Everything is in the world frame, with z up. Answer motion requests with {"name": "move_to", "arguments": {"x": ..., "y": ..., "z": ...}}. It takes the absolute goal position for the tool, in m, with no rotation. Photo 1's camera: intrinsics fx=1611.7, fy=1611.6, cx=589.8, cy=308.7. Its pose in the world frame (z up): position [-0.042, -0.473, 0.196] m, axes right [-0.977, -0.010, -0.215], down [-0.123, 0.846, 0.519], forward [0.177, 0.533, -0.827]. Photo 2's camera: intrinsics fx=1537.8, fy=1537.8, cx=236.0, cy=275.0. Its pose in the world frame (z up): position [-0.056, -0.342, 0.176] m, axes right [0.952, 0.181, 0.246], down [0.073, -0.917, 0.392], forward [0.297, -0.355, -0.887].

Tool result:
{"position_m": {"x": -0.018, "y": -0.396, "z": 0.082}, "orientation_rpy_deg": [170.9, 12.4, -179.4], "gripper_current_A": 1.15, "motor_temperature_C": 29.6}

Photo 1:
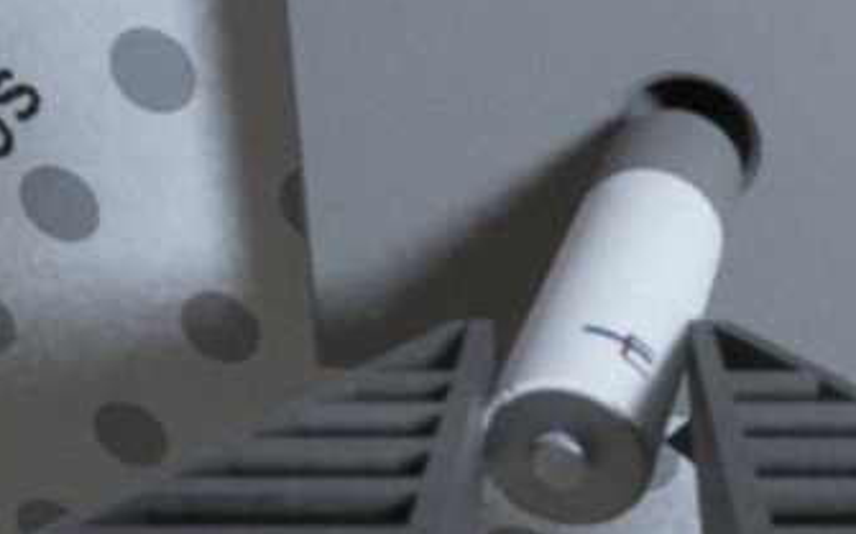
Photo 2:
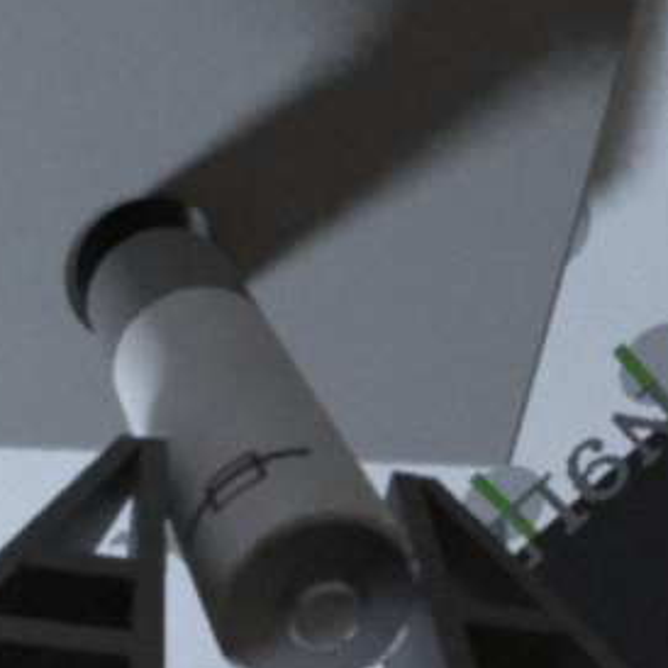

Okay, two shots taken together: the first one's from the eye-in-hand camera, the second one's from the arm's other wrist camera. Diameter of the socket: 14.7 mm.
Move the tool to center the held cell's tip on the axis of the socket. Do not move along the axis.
{"name": "move_to", "arguments": {"x": -0.018, "y": -0.396, "z": 0.082}}
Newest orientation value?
[170.9, 12.4, -179.4]
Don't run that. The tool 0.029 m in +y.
{"name": "move_to", "arguments": {"x": -0.018, "y": -0.367, "z": 0.082}}
